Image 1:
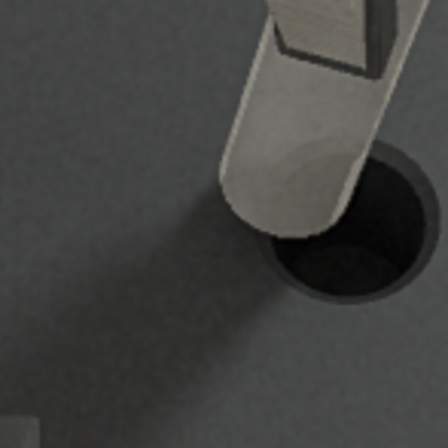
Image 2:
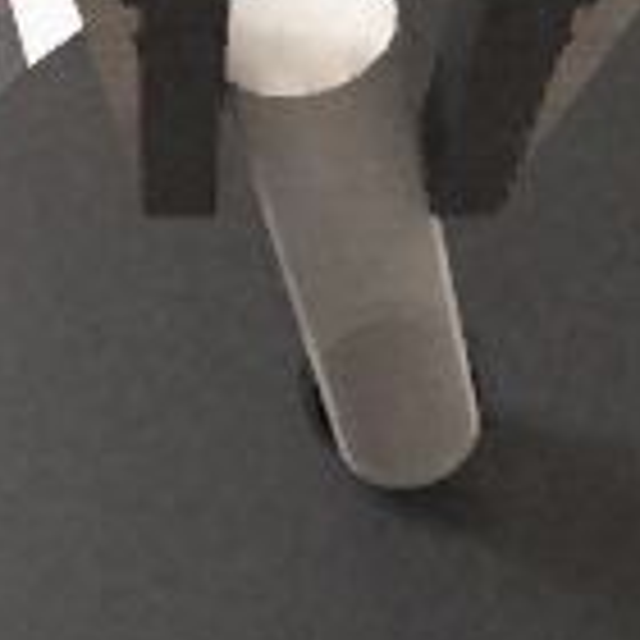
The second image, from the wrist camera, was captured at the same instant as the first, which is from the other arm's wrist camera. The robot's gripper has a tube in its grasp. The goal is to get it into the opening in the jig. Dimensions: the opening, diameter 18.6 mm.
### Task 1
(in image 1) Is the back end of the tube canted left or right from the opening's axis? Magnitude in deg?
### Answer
right, 11°
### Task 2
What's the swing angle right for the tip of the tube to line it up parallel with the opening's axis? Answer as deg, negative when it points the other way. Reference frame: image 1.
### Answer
11
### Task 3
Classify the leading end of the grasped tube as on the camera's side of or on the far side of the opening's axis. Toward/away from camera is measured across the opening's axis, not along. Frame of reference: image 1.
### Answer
far side
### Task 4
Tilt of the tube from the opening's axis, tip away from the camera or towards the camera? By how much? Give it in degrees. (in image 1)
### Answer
towards, 8°
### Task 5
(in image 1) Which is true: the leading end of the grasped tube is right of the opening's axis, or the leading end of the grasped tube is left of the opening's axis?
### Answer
left
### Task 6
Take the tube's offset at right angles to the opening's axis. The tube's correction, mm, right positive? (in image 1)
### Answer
7.6 mm
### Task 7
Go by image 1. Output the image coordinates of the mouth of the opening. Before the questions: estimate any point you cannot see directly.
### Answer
[347, 218]
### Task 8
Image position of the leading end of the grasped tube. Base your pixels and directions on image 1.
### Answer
[283, 185]
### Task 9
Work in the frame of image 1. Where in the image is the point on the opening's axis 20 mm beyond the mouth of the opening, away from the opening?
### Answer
[351, 142]
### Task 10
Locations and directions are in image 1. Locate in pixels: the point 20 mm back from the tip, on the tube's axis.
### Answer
[318, 87]
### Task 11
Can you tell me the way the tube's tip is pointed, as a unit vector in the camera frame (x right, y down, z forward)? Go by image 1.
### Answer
[-0.23, 0.53, 0.82]
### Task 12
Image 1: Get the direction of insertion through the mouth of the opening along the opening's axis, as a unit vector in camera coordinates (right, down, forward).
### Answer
[-0.04, 0.42, 0.91]
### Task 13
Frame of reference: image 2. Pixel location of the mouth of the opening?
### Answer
[397, 384]
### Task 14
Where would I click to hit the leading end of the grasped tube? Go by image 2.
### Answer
[408, 431]
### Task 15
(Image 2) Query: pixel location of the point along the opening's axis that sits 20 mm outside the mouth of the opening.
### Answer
[408, 299]
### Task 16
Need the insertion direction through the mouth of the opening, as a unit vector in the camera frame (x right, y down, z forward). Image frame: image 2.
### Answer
[0.06, 0.43, 0.90]
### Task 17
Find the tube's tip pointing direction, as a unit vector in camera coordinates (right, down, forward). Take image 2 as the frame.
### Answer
[0.25, 0.54, 0.80]
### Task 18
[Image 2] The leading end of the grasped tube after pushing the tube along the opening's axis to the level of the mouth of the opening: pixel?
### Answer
[405, 448]
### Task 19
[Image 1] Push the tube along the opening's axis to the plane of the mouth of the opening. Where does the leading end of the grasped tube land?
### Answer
[283, 202]
